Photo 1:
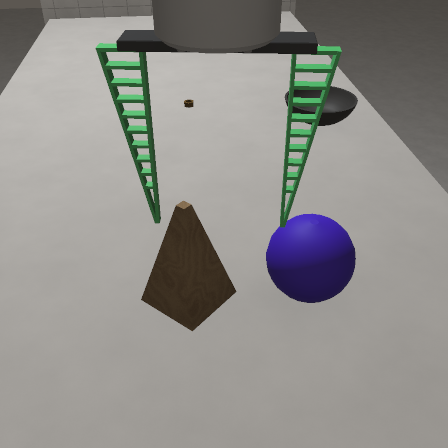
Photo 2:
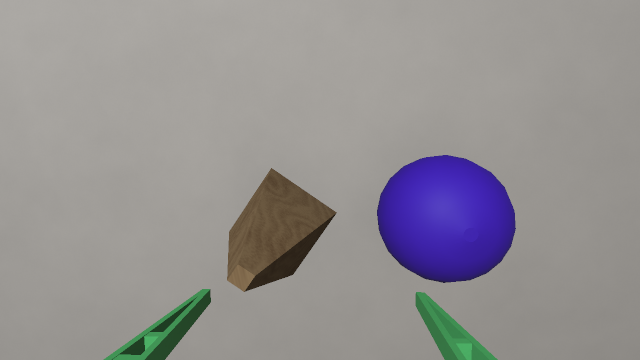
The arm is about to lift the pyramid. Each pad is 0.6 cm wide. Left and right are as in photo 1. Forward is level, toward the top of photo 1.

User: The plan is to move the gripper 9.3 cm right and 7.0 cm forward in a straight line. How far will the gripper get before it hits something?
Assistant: About 1.0 cm
